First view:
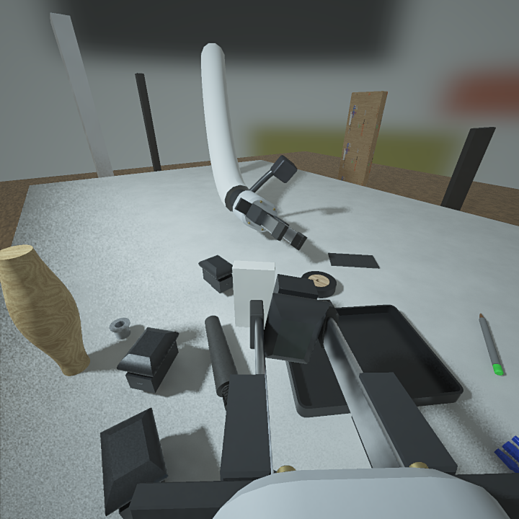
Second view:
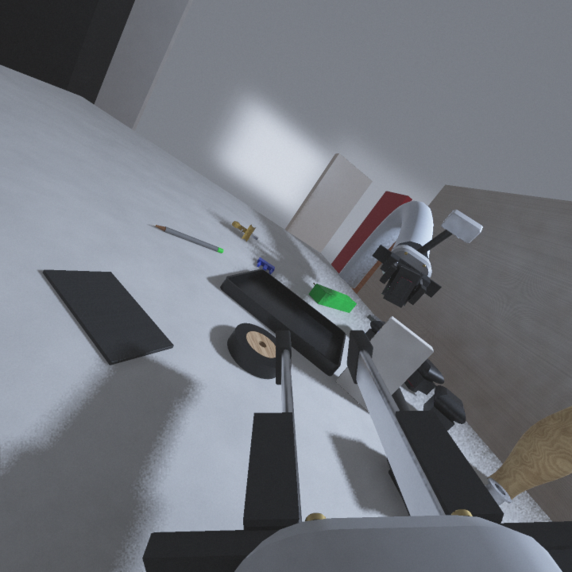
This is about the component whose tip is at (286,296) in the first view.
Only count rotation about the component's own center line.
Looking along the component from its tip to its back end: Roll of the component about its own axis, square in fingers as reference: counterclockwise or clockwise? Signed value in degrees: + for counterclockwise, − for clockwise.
10
